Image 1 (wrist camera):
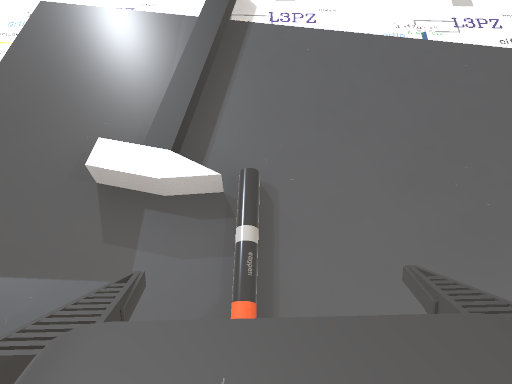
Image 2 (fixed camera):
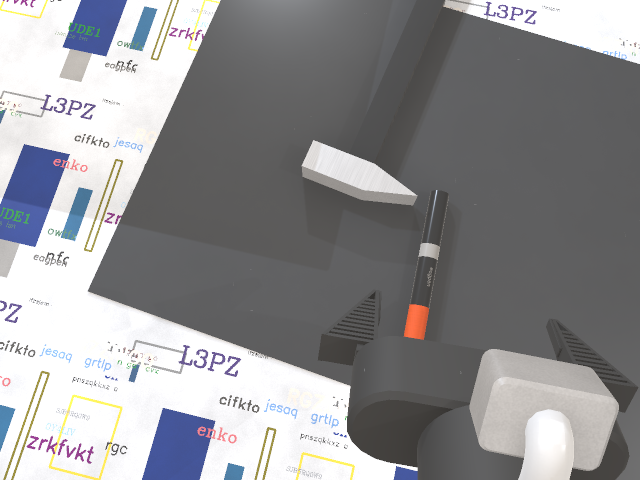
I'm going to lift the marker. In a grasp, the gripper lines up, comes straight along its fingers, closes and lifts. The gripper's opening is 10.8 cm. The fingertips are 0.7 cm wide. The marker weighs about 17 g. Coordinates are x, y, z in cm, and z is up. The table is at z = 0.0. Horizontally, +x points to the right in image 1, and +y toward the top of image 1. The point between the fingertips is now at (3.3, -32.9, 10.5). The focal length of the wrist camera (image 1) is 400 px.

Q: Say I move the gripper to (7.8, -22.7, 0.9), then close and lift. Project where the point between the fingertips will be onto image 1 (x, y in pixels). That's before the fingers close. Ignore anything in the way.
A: (325, 185)

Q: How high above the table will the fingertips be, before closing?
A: 0.9 cm

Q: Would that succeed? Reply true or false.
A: false

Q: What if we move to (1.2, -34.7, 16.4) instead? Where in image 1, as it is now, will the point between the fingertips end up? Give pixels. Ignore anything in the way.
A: (208, 273)

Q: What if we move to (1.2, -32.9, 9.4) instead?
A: (228, 285)

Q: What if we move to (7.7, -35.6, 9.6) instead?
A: (384, 347)

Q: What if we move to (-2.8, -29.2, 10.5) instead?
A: (141, 199)

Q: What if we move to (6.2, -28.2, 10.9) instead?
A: (335, 177)

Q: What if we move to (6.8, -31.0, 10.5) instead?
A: (354, 236)

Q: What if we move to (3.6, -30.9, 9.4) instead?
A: (280, 242)

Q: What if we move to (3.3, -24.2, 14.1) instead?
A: (273, 64)
